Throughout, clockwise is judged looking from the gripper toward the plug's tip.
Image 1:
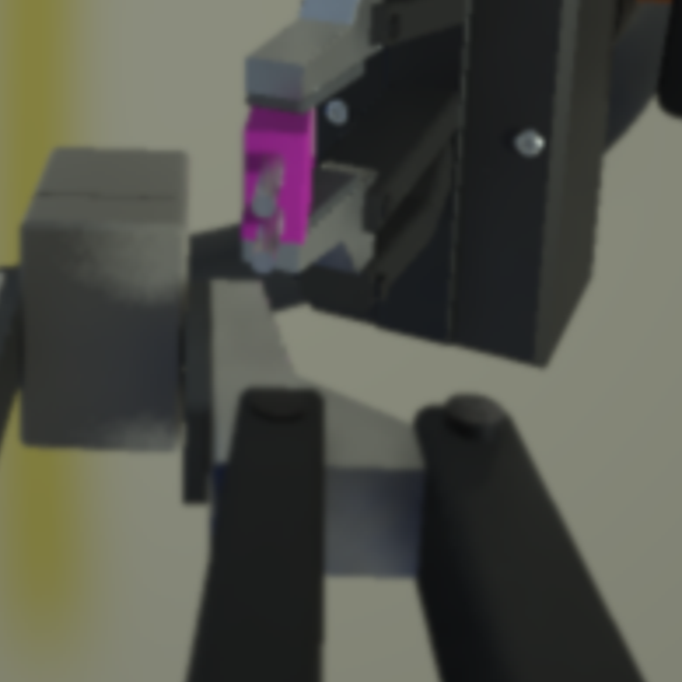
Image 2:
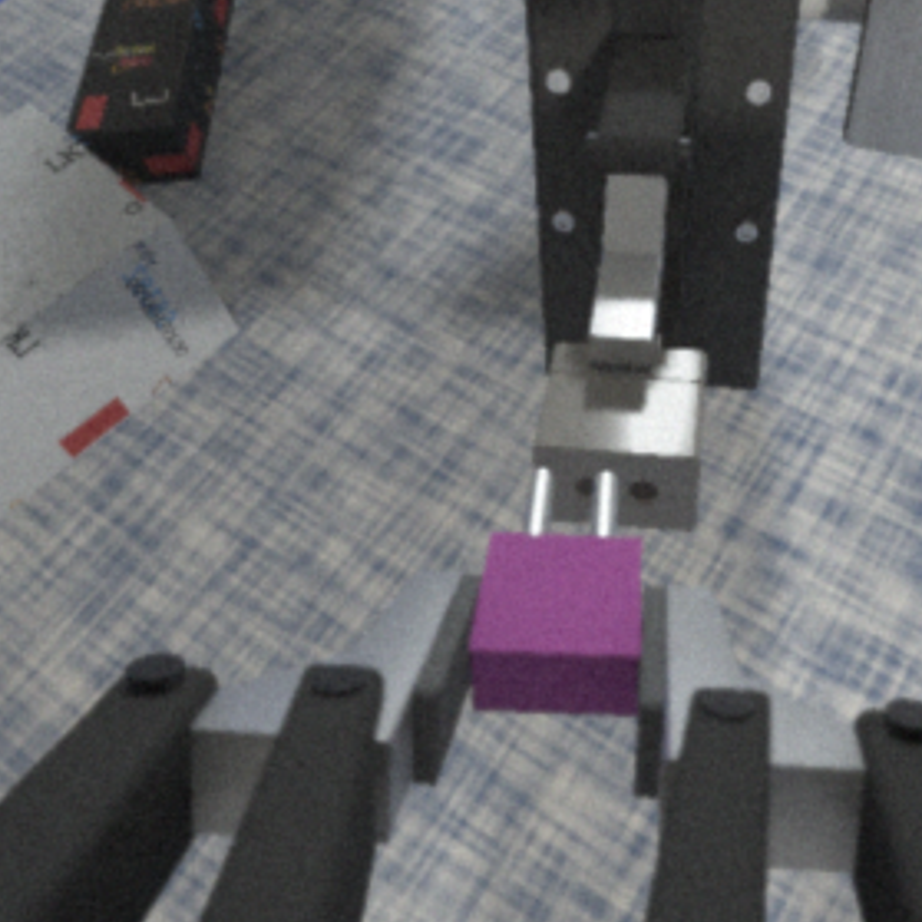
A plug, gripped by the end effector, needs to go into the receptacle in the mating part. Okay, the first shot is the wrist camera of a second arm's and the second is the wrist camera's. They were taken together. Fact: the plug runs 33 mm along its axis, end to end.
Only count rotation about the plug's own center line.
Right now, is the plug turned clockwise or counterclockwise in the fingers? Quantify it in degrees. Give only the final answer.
0°
